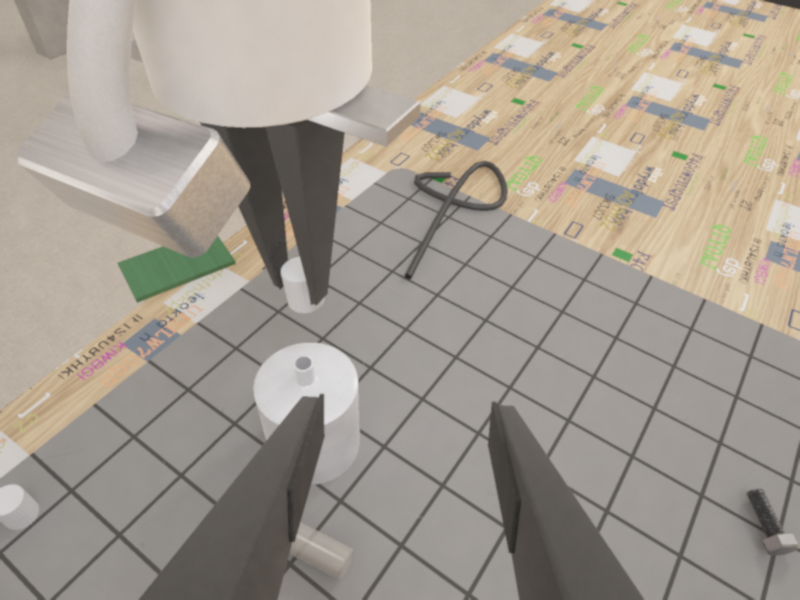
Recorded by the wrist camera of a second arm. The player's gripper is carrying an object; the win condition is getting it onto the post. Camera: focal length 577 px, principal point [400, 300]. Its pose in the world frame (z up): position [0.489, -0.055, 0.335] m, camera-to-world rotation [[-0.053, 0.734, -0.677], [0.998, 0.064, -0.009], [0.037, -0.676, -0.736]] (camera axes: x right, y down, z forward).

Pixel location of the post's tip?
[303, 363]

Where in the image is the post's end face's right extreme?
[313, 361]

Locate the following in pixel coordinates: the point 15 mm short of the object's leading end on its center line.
[301, 277]

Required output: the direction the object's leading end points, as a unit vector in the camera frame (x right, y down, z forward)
[0.03, 0.71, 0.71]

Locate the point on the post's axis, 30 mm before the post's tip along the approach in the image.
[297, 326]

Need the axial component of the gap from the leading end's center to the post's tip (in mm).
42

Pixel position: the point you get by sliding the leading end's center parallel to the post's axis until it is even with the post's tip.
[312, 352]

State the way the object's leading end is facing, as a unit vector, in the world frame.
[0.04, 0.07, -1.00]

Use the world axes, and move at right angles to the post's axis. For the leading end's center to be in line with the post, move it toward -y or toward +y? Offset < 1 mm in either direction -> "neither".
-y

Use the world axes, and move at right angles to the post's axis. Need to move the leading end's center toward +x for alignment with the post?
yes

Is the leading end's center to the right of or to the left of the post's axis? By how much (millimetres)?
6 mm right

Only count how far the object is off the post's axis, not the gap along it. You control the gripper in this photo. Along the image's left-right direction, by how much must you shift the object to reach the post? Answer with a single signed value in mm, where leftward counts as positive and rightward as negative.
+6 mm

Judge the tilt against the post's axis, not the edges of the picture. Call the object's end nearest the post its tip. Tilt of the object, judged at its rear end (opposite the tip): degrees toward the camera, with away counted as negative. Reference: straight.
-3°

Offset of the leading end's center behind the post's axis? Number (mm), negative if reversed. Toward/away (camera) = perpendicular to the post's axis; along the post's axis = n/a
6

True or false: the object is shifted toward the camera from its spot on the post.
False
